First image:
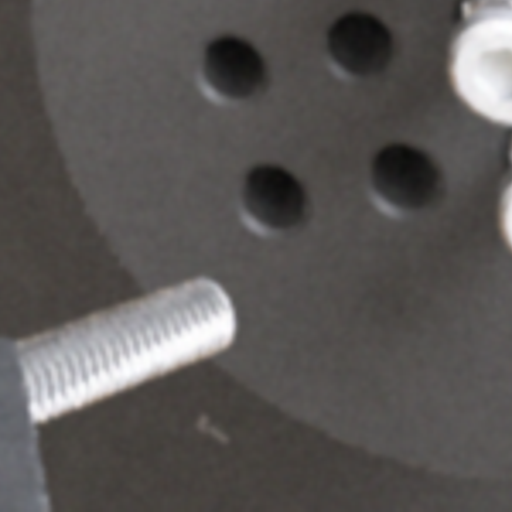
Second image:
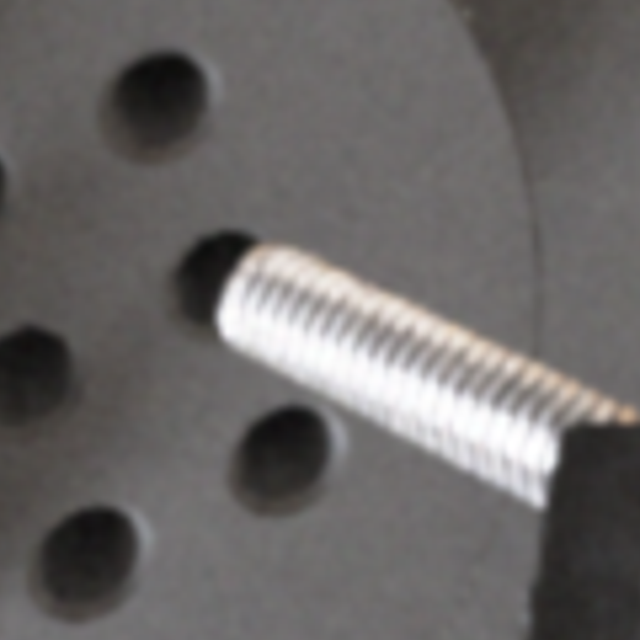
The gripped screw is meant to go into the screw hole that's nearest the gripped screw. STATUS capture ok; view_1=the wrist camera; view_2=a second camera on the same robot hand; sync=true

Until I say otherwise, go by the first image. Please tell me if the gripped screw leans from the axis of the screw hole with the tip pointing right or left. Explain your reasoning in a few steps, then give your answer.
Tip at (210, 312)
20 mm back along its center line: (43, 375)
If it were straight, that would be at (174, 440)
The difference has a component of 148.6 px left
At about 13.28 px/mm, that's 148.6 / 13.28 = 11.2 mm
Its rear end leans asin(11.2 / 20) = 34° that way, so its tip points right
Final answer: right

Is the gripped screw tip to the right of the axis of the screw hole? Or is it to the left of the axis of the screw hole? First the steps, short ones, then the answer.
Tip at (210, 312), screw hole at (272, 199)
Gap along the axis ≈ 25.7 mm
Pushed straight in, it lands at (243, 193)
Its miss has a component of 30.0 px left
Scale that way ≈ 10.16 px/mm
Offset = 30.0 / 10.16 = 3.0 mm
Final answer: left
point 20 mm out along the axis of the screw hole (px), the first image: (251, 291)
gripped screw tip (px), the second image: (257, 292)
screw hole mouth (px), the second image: (160, 104)
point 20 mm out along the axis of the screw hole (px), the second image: (193, 250)
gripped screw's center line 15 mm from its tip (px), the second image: (449, 389)
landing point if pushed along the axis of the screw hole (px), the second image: (206, 100)

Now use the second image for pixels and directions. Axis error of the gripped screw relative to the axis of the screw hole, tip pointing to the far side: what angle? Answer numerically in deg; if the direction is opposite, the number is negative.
-11

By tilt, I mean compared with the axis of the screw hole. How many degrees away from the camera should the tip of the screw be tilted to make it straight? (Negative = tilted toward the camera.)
11°

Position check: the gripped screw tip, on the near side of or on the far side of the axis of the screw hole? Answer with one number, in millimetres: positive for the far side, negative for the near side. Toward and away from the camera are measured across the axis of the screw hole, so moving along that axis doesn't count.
0.9

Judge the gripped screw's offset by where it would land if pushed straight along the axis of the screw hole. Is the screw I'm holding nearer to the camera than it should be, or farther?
It's farther than it should be.
